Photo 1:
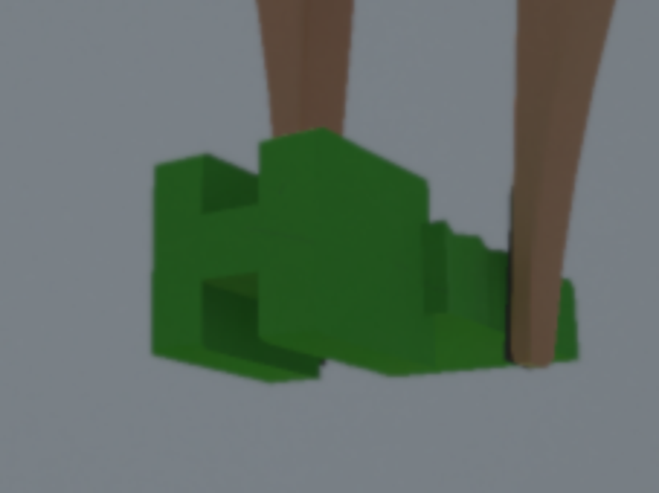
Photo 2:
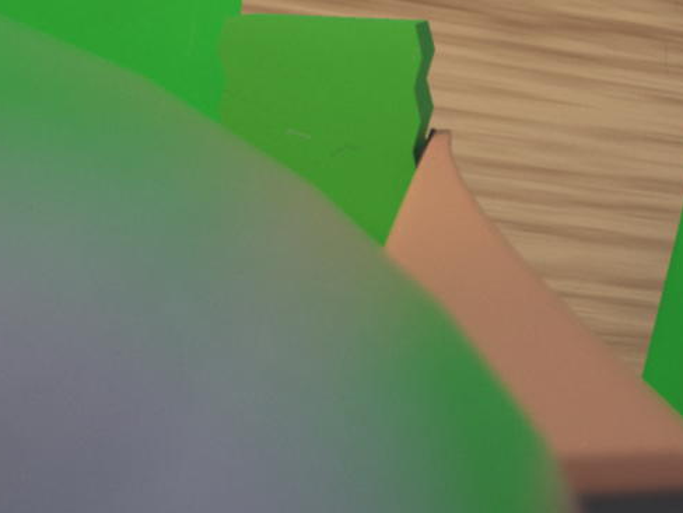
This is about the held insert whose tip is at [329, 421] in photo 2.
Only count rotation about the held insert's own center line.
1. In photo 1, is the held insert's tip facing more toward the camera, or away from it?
Toward
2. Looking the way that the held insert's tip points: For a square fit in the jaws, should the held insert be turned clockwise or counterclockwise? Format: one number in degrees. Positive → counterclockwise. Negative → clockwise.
6
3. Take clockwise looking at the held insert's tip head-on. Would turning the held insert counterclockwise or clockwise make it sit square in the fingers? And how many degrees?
6° clockwise
